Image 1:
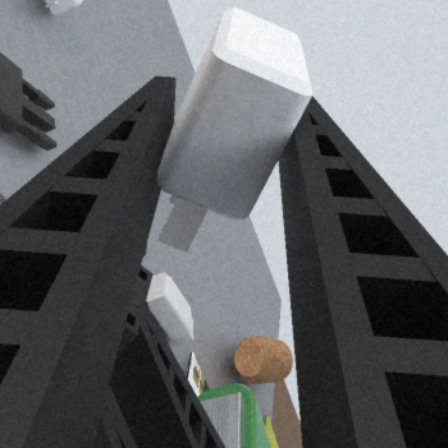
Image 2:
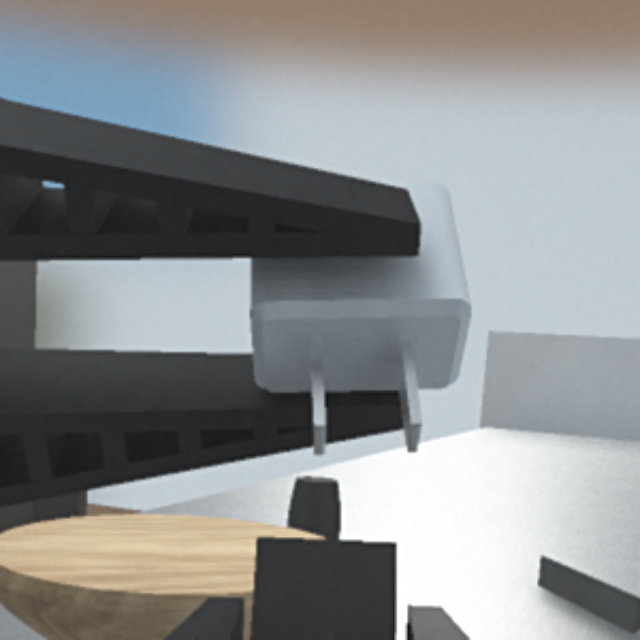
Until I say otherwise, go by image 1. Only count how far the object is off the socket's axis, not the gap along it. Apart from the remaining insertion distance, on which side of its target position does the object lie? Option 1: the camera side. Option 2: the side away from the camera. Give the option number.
2
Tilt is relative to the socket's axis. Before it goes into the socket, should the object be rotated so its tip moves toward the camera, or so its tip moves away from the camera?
It should be rotated so its tip moves toward the camera.
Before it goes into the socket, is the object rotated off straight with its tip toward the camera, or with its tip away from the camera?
It's rotated with its tip away from the camera.
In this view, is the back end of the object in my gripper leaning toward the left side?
Yes
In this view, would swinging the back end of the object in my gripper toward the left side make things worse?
Yes
